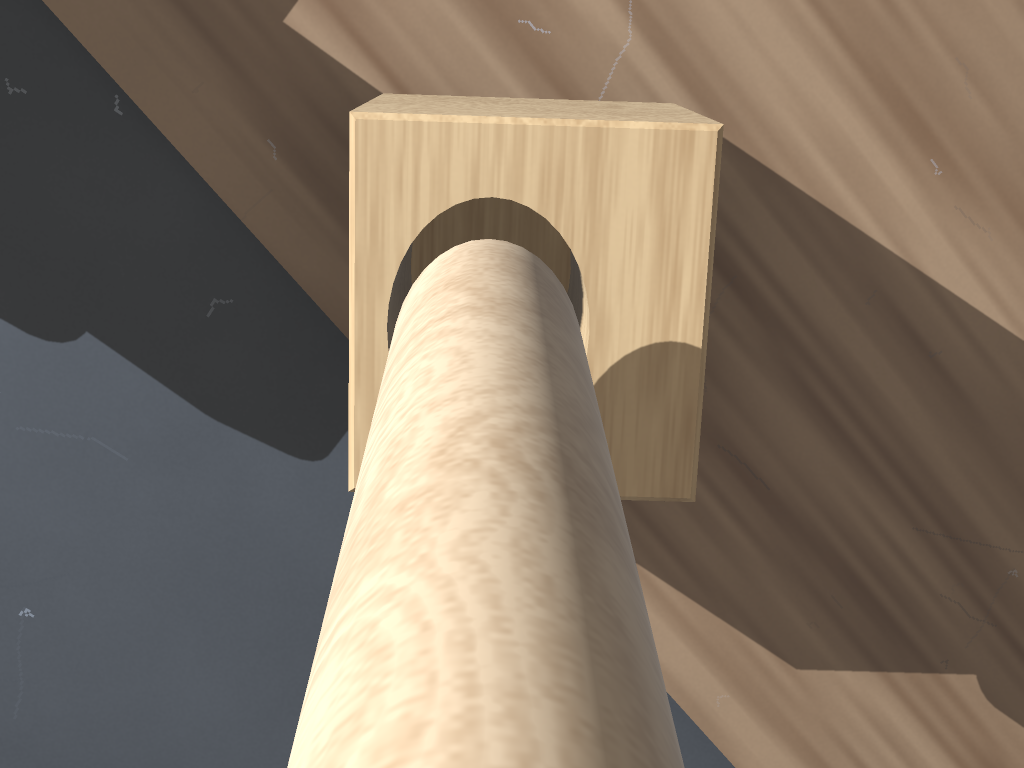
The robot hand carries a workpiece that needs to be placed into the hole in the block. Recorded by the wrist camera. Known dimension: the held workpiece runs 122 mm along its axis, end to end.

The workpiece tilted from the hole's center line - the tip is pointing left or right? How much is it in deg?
0 deg

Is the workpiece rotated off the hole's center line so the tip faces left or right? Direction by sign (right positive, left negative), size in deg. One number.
0

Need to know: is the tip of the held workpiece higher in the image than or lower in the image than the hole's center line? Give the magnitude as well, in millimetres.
lower, 1.4 mm

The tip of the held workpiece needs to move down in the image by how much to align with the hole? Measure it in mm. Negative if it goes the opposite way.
-1.4

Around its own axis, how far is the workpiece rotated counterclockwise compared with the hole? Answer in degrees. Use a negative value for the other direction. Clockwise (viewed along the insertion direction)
1

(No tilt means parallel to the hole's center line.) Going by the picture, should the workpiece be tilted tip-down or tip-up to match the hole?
tip-down

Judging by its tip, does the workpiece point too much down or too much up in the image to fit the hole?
up

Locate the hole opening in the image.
x=488, y=329

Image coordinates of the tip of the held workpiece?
x=487, y=366

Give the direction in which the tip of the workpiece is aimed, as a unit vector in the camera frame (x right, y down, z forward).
[-0.01, -0.32, 0.95]

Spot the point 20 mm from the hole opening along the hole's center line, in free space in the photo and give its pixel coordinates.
x=486, y=364

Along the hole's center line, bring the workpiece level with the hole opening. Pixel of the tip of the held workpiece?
x=488, y=339
